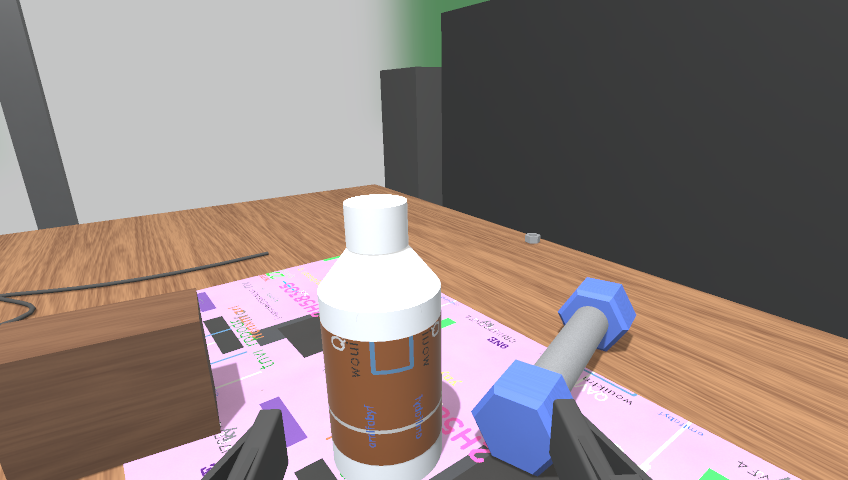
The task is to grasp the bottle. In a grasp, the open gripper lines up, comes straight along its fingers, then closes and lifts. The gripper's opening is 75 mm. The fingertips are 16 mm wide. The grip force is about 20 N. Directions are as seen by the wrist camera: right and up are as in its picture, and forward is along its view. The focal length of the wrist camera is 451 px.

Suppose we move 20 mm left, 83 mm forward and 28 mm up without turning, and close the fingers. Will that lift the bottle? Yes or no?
Yes
